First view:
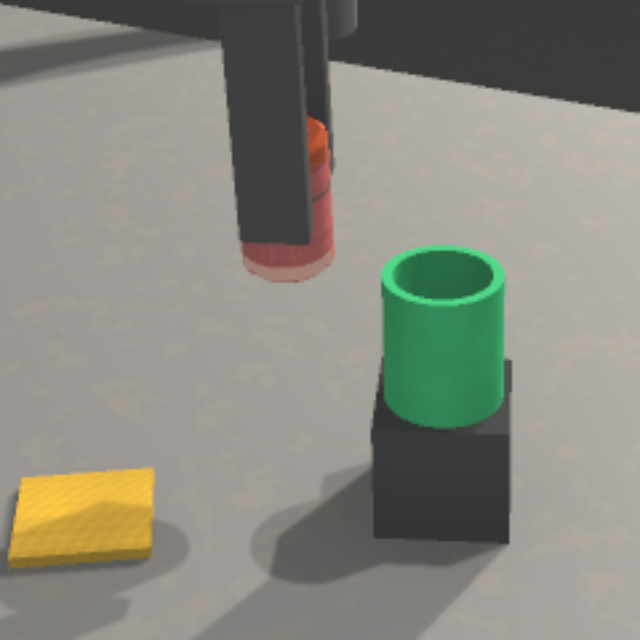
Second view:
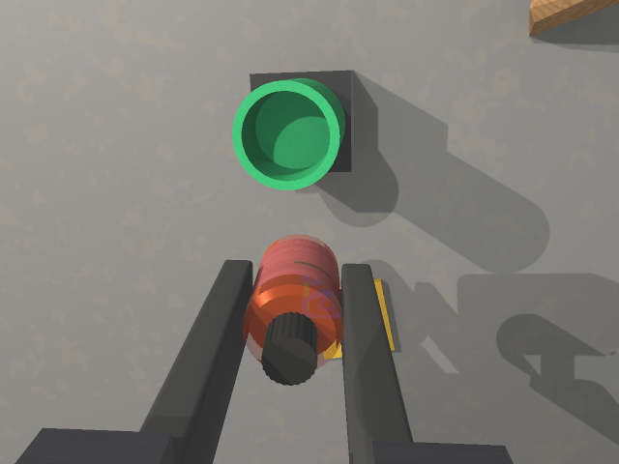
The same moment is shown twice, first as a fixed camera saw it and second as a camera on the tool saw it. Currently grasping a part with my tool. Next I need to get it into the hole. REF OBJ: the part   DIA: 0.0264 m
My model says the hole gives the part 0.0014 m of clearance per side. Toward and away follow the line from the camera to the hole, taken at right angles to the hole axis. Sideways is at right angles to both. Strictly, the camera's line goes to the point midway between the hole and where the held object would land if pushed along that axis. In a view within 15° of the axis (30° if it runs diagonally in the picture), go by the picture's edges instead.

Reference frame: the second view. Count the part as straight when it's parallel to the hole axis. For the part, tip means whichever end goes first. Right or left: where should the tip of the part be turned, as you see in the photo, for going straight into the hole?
right
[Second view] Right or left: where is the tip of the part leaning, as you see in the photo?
left
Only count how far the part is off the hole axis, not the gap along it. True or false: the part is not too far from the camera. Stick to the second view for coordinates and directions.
False
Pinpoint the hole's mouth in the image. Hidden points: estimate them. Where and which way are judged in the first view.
(442, 274)
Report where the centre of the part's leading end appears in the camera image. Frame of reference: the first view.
(288, 261)
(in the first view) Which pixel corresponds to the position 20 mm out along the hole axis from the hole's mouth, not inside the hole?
(442, 212)
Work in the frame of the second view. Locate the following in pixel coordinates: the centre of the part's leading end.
(299, 268)
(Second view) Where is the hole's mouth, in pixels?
(285, 137)
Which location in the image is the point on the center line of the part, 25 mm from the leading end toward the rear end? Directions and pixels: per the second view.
(295, 302)
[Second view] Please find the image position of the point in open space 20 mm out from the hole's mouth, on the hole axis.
(273, 146)
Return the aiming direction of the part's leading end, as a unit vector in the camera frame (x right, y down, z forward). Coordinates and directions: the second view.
[0.03, -0.31, 0.95]
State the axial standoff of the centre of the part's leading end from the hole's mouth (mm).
5 mm
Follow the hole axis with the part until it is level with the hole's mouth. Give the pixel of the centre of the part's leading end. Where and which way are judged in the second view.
(301, 262)
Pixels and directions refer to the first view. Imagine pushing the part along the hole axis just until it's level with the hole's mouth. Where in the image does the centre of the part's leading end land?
(289, 276)
